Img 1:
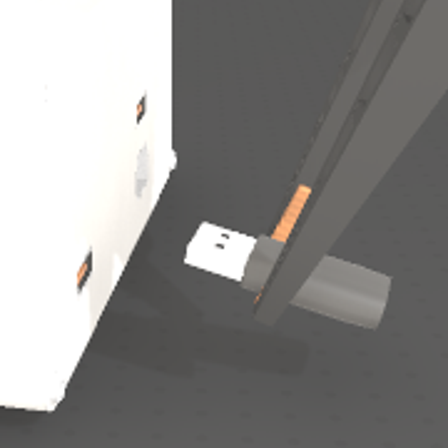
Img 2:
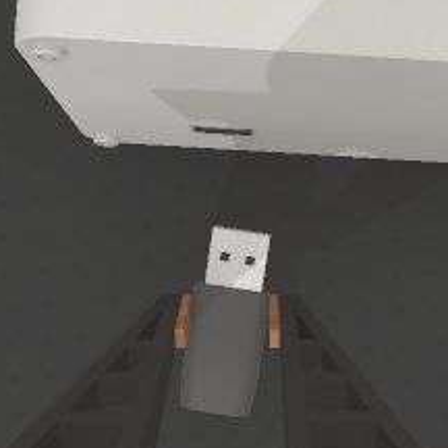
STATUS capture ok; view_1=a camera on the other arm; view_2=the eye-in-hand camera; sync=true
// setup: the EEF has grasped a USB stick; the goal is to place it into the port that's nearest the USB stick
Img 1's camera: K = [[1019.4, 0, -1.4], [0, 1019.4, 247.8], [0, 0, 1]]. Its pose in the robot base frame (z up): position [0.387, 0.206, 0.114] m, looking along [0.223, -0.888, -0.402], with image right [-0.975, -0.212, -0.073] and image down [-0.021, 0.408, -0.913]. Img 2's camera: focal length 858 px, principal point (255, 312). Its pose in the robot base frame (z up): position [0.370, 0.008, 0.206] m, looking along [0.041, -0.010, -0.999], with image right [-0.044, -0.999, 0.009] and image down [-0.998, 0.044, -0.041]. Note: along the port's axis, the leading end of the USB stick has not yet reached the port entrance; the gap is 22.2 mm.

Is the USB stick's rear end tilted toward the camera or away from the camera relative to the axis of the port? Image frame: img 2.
away
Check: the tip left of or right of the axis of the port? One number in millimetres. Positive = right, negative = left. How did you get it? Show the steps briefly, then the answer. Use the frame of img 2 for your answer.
Tip at (242, 230), port at (223, 130)
Gap along the axis ≈ 22.2 mm
Pushed straight in, it lands at (248, 125)
Its miss has a component of 24.8 px right
Scale that way ≈ 4.69 px/mm
Offset = 24.8 / 4.69 = 5.3 mm
=> 5.3
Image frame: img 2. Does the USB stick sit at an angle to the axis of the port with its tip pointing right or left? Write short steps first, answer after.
Tip at (242, 230)
30 mm back along its center line: (220, 368)
If it were straight, that would be at (233, 374)
The difference has a component of 12.7 px left
At about 4.73 px/mm, that's 12.7 / 4.73 = 2.7 mm
Its rear end leans asin(2.7 / 30) = 5° that way, so its tip points right
=> right
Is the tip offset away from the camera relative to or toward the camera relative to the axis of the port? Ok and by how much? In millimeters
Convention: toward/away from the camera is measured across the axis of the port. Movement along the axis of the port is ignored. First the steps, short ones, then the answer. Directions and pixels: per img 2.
Img 2: tip at (242, 230), port at (223, 130)
Img 1: tip at (193, 241), port at (84, 271)
Let g be the gap along the axis, d the offset away from img 2's camera, and s the offset to the right in img 2
s ≈ 5.3 mm
In img 2 it looks 20.0 mm out along the axis: 0.97 g + 0.24 d = 20.0
In img 1 it looks -7.9 mm across the axis (down is positive): 0.91 d - 0.41 s = -7.9
Solving: g = 22.2 mm, d = -6.3 mm
=> toward, 6.3 mm
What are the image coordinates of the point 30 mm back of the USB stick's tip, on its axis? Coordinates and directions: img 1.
(337, 288)
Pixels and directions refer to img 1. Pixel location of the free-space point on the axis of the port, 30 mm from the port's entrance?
(228, 282)
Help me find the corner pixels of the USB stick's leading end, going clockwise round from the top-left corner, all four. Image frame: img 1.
(203, 221), (198, 239), (183, 262), (188, 243)
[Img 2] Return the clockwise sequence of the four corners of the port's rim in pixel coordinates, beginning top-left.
(193, 126), (252, 129), (252, 135), (194, 132)
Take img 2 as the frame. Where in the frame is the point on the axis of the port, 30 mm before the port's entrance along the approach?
(214, 269)
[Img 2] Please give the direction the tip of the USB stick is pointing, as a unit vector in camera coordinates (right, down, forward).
[0.16, -0.97, -0.19]
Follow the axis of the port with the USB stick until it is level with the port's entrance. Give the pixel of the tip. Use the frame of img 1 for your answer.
(89, 235)
